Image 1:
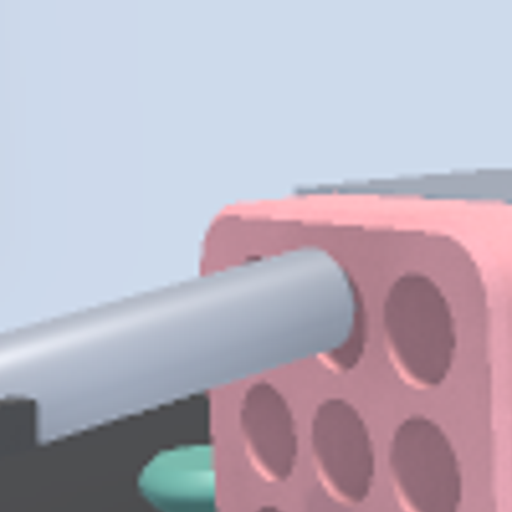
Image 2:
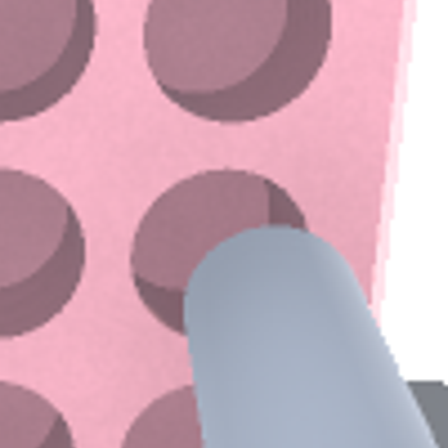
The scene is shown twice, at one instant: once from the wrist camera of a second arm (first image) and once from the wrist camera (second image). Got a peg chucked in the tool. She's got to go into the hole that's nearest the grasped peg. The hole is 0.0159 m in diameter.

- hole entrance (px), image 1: (334, 317)
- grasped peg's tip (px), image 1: (329, 295)
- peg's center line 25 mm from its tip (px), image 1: (184, 338)
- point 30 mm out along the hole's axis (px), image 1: (152, 345)
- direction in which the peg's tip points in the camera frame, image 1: [0.73, -0.24, 0.64]
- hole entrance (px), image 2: (220, 256)
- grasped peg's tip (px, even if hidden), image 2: (268, 300)
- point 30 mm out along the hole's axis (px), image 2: (305, 372)
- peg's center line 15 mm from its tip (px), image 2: (289, 367)
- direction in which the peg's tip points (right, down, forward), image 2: [0.14, -0.37, 0.92]
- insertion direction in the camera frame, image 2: [0.03, -0.32, 0.95]
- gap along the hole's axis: 2.8 mm
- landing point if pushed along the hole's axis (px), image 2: (261, 291)
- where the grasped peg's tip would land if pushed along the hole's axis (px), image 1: (345, 293)
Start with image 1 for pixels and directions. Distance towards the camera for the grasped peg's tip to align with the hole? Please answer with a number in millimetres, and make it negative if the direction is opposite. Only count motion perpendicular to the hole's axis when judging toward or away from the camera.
-3.8
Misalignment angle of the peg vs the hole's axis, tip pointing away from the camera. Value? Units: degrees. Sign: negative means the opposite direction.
2
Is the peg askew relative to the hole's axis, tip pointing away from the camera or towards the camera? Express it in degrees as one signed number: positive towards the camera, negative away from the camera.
-2
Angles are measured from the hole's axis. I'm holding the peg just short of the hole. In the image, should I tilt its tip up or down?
Down
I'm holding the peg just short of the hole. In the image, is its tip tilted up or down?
Up
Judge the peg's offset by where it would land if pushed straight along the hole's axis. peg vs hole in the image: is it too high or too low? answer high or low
high
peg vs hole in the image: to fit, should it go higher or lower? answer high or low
low
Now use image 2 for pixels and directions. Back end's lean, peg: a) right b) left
b
